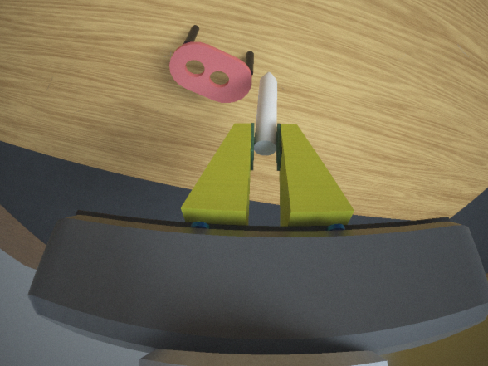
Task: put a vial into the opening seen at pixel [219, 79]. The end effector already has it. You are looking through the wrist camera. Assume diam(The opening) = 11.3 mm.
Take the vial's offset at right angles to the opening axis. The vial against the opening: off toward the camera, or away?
toward the camera
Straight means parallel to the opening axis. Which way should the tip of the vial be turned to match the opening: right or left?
Left
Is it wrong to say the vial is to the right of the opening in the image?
No
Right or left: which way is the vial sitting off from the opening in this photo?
right
